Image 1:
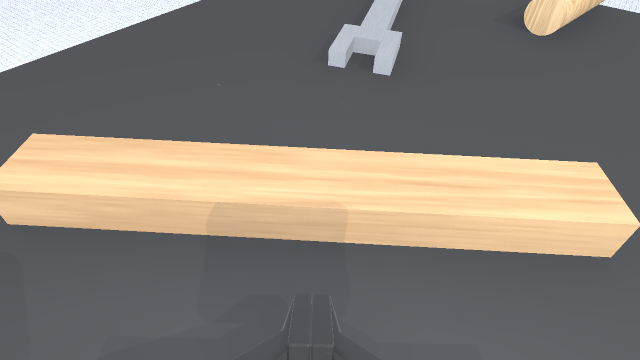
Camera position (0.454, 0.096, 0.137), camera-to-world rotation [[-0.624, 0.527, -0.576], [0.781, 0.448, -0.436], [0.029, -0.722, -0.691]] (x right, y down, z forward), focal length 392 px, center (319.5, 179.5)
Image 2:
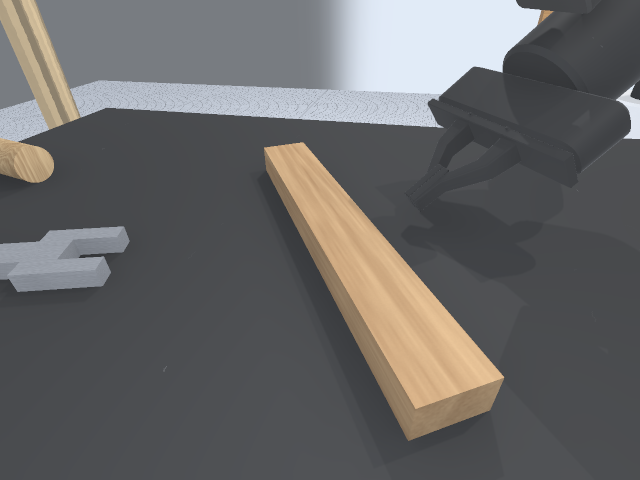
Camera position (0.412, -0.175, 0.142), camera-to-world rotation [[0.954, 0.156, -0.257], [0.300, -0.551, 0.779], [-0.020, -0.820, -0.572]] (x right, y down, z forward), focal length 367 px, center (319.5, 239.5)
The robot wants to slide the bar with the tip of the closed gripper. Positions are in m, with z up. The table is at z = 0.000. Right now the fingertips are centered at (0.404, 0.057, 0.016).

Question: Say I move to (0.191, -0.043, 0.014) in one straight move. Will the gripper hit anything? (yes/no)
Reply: yes
